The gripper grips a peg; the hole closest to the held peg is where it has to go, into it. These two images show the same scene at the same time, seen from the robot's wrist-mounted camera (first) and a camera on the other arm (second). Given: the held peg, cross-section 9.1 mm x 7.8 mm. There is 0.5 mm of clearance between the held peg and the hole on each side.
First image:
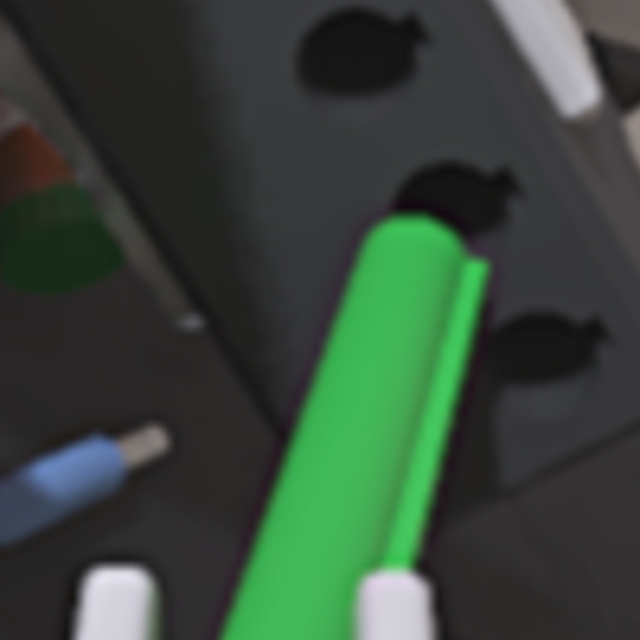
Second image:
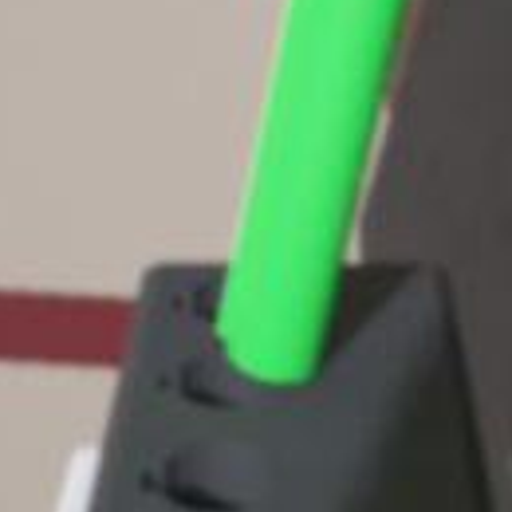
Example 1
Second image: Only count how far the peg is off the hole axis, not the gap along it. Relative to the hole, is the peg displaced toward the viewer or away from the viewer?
Away from the viewer

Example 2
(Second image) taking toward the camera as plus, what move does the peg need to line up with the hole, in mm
+1.3 mm

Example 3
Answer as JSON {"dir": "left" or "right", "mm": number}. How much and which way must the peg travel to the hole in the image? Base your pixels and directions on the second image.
{"dir": "left", "mm": 3.9}

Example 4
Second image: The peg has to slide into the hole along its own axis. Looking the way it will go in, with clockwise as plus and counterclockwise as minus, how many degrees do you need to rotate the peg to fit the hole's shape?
-31°

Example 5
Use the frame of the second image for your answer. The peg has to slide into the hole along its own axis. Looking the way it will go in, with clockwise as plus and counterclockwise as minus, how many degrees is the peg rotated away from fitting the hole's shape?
+31°

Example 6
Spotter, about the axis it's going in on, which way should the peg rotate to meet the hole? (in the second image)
Counterclockwise

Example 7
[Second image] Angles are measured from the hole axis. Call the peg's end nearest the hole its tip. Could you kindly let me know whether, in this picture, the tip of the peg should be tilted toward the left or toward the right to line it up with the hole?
The tip should be tilted toward the right.
